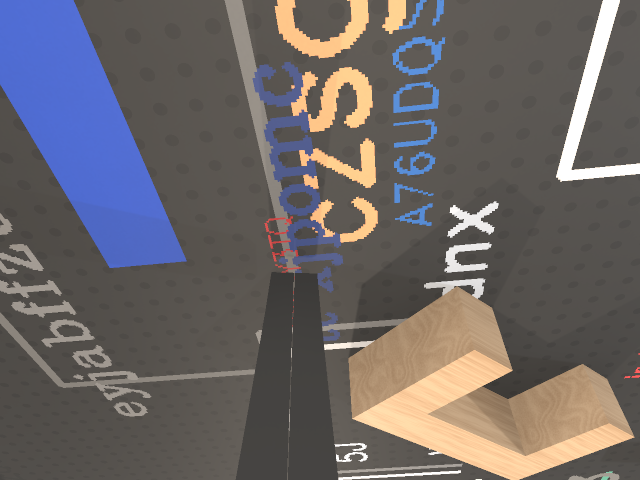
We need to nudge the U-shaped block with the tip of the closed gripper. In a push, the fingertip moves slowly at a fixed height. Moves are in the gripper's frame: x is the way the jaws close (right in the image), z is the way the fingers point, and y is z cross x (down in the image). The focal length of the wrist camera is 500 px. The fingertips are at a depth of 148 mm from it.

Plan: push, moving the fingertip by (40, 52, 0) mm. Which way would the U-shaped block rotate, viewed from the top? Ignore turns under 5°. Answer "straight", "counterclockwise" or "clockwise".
counterclockwise

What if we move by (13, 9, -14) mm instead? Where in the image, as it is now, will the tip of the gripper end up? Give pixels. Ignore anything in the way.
(337, 346)

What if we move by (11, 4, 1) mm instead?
(328, 294)
